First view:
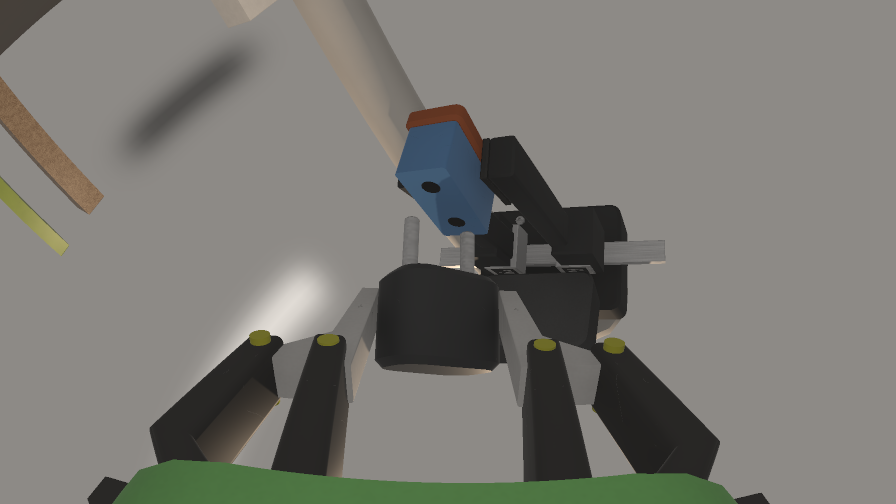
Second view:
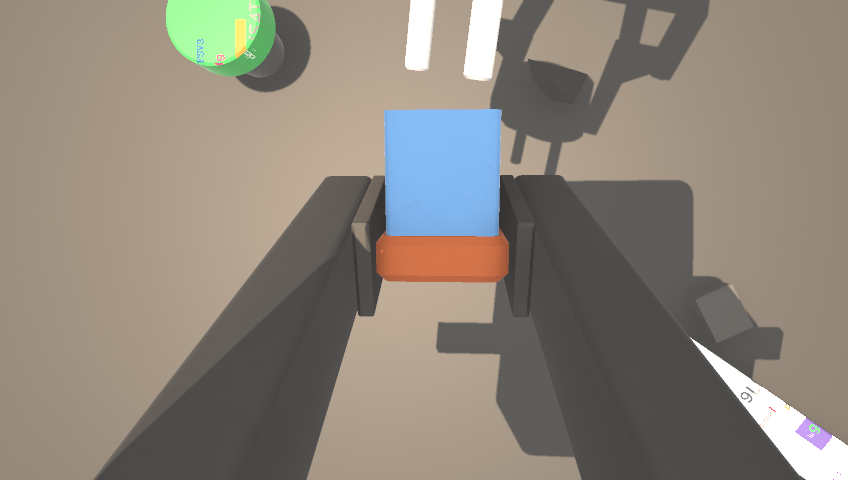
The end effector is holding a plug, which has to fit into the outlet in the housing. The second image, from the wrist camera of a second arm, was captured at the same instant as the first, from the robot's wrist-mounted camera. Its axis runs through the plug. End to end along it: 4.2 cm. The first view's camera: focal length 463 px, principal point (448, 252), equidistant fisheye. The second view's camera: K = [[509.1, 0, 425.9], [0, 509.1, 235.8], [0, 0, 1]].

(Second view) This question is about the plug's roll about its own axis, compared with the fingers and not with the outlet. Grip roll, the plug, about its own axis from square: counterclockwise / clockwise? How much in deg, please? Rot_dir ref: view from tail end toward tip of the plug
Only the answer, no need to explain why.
clockwise, 31°

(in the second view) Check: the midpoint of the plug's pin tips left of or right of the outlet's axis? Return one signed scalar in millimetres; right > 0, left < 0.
0.0

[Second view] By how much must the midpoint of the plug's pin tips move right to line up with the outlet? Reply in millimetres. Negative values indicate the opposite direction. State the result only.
0.0

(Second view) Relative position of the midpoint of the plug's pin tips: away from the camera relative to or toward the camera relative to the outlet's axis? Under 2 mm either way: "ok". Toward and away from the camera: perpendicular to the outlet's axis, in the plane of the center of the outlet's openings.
ok

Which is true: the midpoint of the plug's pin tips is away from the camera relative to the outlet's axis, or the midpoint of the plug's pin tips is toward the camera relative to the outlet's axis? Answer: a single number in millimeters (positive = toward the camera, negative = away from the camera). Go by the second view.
+0.6

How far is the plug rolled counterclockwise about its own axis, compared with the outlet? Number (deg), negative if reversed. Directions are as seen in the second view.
+33

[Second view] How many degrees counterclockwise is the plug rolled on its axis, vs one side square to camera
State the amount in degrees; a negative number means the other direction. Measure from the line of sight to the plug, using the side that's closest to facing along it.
+32

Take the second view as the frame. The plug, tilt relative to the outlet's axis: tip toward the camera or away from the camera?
away

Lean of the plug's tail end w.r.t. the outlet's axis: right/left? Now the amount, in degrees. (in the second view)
right, 7°
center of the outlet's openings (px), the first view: (444, 205)
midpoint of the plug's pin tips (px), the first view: (440, 226)
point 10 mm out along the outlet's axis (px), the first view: (437, 234)
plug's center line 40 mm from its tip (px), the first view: (437, 362)
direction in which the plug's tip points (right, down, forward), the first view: [0.02, -0.93, 0.36]
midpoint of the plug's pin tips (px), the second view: (444, 74)
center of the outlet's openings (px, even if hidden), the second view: (443, 117)
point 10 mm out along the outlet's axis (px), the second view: (444, 55)
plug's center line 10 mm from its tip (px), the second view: (451, 9)
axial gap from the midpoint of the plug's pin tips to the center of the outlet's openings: 6.9 mm
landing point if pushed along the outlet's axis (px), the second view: (444, 117)
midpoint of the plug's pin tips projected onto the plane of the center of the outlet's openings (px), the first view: (445, 206)
